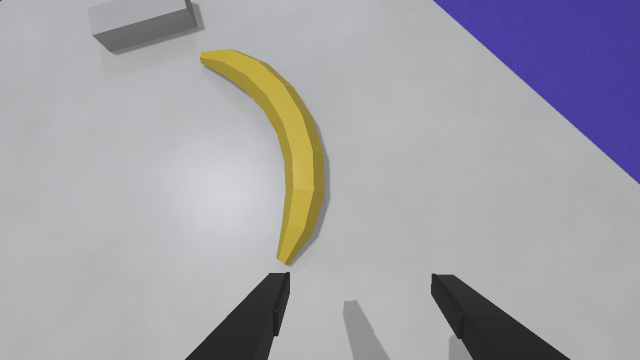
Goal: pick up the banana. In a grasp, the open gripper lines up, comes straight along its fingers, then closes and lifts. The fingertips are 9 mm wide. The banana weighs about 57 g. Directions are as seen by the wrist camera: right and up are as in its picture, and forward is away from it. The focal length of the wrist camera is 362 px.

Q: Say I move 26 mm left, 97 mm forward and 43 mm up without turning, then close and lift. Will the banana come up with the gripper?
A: Yes

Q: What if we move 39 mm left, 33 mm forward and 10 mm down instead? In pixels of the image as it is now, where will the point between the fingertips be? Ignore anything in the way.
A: (271, 284)

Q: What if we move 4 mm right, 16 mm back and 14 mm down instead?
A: (376, 337)
